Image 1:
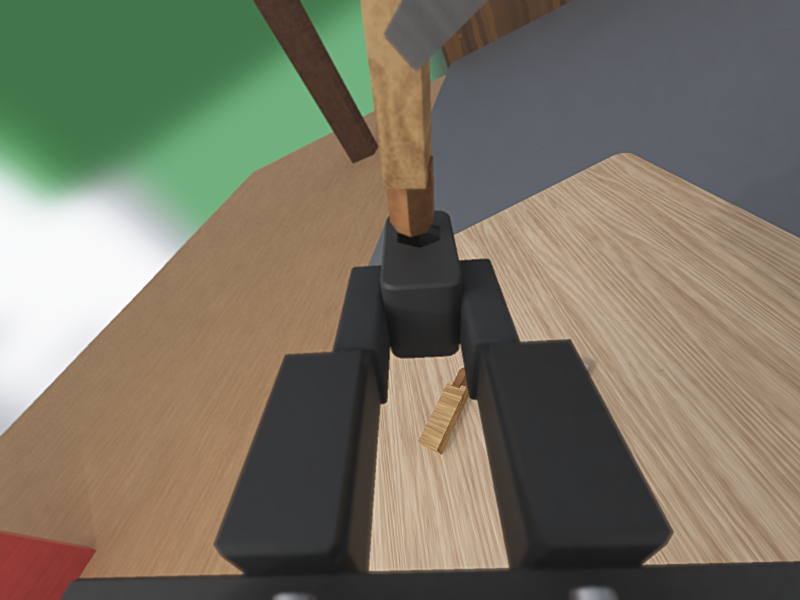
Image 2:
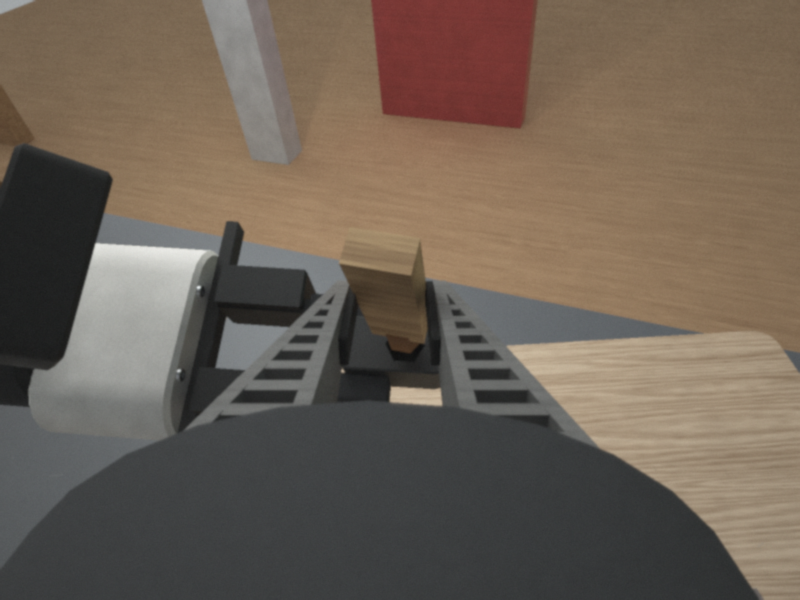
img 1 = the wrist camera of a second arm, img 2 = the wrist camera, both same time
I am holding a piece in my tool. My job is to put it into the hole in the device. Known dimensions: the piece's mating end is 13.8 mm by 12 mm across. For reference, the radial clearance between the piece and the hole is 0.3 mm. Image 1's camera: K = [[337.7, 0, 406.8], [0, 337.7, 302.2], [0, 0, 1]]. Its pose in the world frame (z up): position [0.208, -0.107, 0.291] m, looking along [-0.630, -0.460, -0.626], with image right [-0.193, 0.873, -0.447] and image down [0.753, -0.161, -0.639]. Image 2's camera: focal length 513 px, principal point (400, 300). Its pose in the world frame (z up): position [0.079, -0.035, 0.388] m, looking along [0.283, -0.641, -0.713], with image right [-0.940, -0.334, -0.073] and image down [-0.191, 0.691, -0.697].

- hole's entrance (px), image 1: (419, 234)
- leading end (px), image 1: (413, 227)
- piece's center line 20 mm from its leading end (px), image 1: (408, 159)
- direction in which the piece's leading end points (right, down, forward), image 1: [0.07, 0.72, 0.69]
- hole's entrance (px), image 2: (405, 344)
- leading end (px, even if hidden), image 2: (405, 339)
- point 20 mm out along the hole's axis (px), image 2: (402, 327)
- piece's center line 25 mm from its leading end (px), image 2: (398, 316)
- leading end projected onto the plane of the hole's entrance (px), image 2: (405, 340)
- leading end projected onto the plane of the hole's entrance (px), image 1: (413, 234)
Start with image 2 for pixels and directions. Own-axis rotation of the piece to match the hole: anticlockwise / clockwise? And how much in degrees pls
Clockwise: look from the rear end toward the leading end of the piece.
9 degrees anticlockwise
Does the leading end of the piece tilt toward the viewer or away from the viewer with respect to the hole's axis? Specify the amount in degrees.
1 degree toward
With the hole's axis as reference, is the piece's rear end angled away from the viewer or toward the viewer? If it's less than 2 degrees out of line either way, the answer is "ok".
ok
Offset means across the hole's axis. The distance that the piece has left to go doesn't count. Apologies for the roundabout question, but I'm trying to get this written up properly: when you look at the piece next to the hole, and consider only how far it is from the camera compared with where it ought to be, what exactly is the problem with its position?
It's too far from the camera
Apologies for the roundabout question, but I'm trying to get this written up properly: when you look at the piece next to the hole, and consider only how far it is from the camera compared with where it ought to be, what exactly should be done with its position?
Move it closer to the camera
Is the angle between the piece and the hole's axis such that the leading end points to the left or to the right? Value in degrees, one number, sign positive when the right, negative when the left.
2
